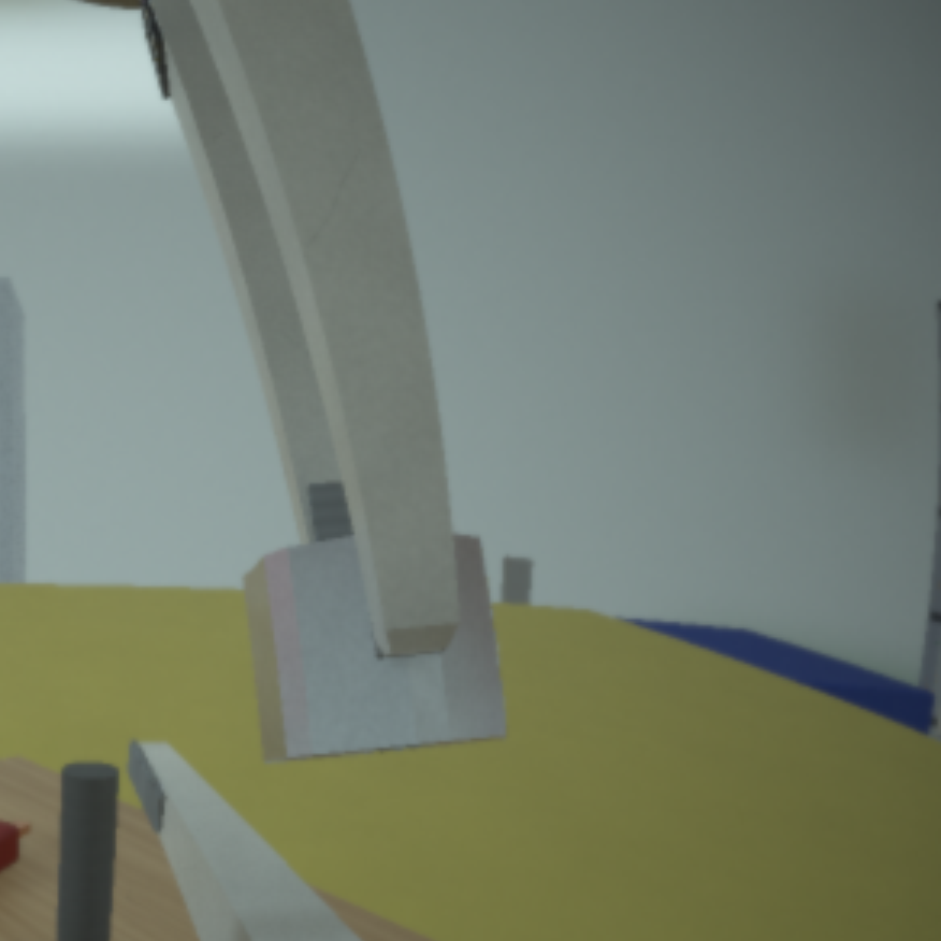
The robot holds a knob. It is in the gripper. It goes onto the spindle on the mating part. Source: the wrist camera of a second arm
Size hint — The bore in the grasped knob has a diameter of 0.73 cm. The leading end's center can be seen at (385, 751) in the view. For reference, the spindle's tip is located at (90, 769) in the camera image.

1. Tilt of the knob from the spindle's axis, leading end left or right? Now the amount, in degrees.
Right, 10 degrees

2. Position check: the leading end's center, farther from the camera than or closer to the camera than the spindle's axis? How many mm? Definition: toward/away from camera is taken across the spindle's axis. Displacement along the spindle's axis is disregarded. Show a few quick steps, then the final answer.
Leading end at (385, 751), spindle at (90, 769)
Gap along the axis ≈ 6.1 mm
Pushed straight on, it lands at (379, 803)
Its miss has a component of 12.0 px closer to the camera
Scale that way ≈ 2.6 px/mm
Offset = 12.0 / 2.6 = 4.6 mm
=> Closer, 4.6 mm

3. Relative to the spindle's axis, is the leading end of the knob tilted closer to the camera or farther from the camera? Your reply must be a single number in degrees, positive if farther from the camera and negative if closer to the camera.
-17

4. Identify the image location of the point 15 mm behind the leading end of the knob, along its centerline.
(369, 617)

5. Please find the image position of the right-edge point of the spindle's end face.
(119, 772)

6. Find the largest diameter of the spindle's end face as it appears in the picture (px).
57 px

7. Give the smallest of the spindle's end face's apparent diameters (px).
17 px

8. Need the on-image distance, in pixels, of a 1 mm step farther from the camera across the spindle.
2.7

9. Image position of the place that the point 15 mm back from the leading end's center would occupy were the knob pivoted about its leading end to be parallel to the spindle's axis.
(397, 616)
